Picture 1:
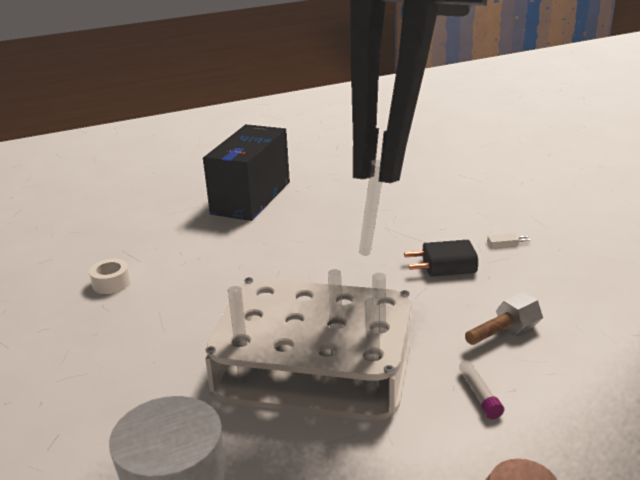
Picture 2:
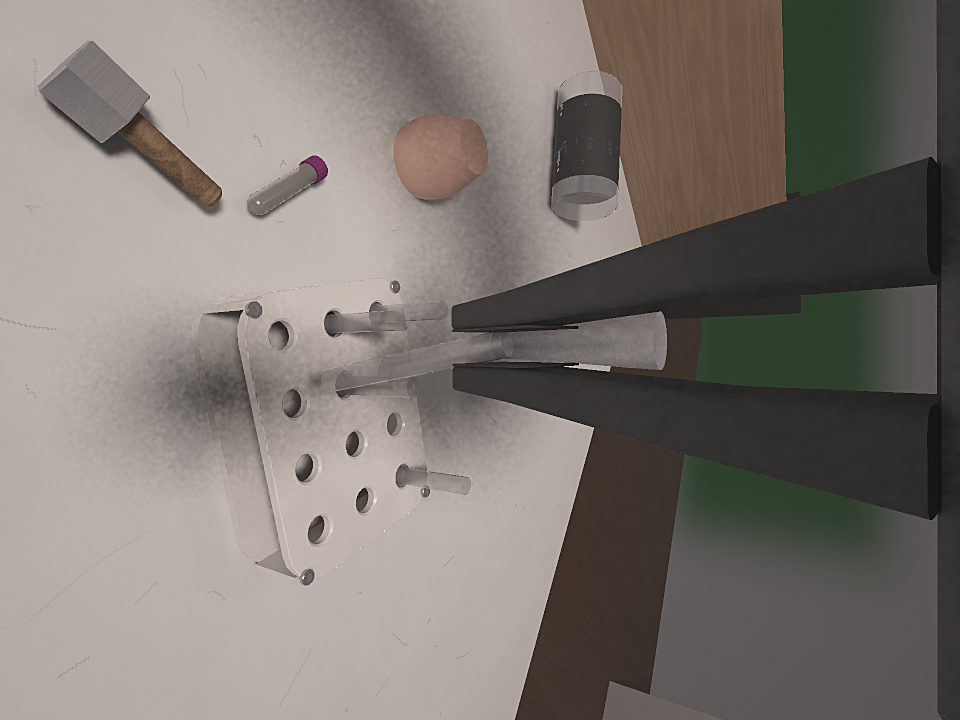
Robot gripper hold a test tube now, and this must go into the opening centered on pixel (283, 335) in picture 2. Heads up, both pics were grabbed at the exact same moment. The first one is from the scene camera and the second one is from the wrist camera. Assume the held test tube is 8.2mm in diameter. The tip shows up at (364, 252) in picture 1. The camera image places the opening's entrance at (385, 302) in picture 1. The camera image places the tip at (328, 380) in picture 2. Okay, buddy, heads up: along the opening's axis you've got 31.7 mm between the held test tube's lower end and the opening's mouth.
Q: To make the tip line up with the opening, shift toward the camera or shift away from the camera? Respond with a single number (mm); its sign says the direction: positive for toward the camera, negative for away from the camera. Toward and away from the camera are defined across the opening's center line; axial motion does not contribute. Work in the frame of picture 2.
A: -6

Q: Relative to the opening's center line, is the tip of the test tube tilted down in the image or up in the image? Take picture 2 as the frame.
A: down

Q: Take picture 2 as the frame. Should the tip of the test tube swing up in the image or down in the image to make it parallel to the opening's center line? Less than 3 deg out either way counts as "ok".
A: up

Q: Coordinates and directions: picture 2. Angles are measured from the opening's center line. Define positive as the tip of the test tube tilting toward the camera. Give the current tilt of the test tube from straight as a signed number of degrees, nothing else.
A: 5

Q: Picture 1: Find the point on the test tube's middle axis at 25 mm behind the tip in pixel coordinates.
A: (369, 221)

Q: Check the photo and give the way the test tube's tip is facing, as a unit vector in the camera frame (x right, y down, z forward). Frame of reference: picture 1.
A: [-0.07, 0.78, 0.62]

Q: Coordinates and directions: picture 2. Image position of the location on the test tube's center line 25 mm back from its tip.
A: (385, 368)

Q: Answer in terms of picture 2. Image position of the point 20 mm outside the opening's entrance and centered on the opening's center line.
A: (318, 334)

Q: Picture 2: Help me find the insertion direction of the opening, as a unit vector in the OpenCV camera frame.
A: [-0.84, 0.01, 0.54]

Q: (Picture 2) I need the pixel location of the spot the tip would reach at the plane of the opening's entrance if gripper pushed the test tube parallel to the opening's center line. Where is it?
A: (270, 379)

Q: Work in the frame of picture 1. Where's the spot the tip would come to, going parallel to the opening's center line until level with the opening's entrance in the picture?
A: (364, 292)

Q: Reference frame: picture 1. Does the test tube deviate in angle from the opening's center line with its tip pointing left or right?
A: left

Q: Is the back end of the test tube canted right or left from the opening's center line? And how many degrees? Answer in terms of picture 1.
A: 7 deg right

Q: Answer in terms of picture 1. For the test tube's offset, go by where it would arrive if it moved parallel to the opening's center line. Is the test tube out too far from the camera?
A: Yes

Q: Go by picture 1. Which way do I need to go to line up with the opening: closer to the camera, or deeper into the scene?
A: Closer to the camera.
